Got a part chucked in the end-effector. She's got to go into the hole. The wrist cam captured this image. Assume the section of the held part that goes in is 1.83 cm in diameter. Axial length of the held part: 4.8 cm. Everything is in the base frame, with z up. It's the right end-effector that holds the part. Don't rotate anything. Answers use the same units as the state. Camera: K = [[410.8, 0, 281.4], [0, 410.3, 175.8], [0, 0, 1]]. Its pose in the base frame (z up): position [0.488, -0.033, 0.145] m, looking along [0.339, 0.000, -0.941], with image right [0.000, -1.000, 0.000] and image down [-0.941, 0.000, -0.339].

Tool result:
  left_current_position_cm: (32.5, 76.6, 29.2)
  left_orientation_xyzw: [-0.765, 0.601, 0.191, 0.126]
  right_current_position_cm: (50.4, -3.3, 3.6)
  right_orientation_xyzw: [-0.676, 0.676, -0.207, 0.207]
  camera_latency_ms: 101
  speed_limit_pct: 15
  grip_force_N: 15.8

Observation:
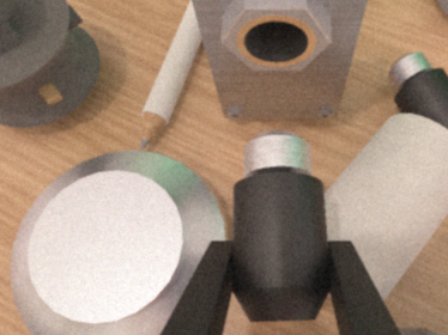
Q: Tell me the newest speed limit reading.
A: 15%
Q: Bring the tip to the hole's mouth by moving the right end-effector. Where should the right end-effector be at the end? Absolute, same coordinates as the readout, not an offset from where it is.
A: (53.2, -3.3, 4.2)
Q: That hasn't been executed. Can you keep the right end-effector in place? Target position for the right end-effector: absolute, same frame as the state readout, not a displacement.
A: (50.4, -3.3, 3.6)
